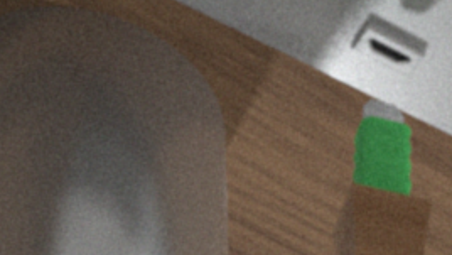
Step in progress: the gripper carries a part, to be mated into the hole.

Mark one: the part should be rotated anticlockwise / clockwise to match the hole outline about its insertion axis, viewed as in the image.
clockwise
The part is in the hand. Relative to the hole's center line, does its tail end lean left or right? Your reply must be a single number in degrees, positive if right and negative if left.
0.1
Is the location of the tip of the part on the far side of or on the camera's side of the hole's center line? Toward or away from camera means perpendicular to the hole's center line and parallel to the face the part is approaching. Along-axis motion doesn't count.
far side
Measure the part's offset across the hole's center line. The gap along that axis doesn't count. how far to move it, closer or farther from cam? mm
closer, 3.7 mm
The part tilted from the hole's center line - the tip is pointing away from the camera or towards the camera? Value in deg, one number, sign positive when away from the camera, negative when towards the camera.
0.5
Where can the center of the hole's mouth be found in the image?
(388, 53)
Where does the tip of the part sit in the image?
(382, 103)
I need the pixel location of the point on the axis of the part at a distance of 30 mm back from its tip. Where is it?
(380, 243)
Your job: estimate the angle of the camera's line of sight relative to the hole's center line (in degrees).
38.4°
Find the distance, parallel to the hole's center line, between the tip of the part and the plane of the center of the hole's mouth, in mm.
7.8 mm
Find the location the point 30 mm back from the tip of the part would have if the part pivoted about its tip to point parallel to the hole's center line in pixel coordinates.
(380, 244)
